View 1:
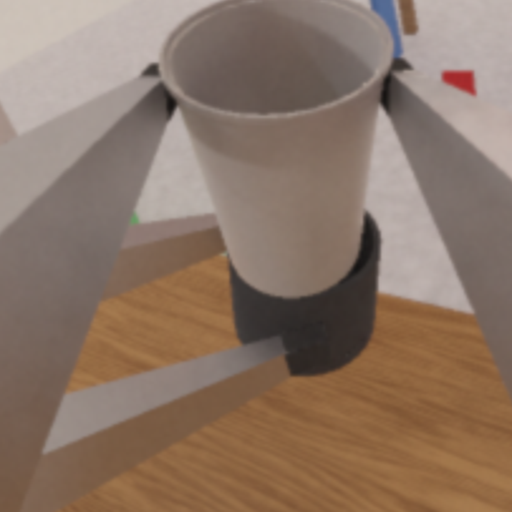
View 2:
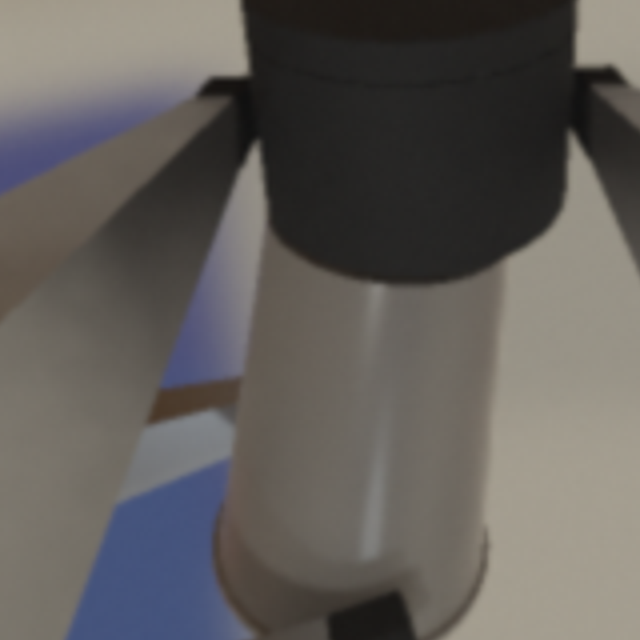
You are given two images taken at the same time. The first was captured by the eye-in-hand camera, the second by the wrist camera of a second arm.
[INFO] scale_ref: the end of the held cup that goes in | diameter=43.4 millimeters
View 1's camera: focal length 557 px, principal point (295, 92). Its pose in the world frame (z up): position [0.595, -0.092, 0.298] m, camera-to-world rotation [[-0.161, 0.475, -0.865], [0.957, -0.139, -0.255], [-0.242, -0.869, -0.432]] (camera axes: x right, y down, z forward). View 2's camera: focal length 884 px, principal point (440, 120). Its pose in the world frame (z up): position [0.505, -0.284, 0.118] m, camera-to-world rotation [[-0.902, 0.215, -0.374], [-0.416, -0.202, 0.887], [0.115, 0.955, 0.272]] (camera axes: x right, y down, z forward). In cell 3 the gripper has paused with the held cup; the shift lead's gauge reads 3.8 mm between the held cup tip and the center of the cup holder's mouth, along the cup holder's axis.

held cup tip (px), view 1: (294, 238)
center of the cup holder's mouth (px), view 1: (303, 235)
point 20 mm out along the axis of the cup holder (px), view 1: (303, 189)
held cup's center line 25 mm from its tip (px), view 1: (289, 187)
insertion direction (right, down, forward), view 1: [0.01, 0.88, 0.48]
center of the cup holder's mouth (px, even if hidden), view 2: (416, 182)
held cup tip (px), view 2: (391, 215)
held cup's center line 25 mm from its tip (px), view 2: (377, 332)
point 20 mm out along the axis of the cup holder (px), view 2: (419, 272)
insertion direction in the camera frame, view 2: [-0.02, -0.88, -0.47]
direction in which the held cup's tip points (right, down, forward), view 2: [0.13, -0.91, -0.39]
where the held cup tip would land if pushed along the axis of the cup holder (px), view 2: (390, 197)
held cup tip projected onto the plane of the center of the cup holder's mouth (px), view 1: (294, 247)
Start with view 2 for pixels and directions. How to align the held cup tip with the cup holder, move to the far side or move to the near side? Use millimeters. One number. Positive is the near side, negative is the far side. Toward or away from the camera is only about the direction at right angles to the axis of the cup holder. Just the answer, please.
-4.4
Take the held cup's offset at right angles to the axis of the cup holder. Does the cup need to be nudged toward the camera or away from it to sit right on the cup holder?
Away from it
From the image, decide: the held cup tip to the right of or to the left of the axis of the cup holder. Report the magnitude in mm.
left, 4.7 mm
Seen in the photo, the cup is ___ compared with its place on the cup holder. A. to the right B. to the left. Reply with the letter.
B
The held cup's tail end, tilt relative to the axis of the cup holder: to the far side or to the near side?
near side
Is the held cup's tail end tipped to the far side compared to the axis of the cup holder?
no
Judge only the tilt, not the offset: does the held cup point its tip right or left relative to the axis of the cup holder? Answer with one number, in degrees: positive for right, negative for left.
8.4
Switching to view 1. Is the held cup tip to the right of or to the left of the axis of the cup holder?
left
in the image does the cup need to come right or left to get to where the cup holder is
right
